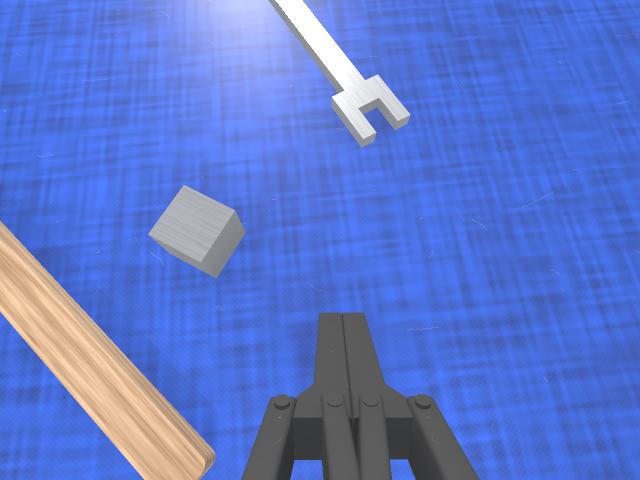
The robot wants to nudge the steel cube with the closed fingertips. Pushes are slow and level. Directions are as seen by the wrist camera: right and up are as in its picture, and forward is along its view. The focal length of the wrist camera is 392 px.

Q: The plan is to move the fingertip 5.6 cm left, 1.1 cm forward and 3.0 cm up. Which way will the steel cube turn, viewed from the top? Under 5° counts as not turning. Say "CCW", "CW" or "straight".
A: CW
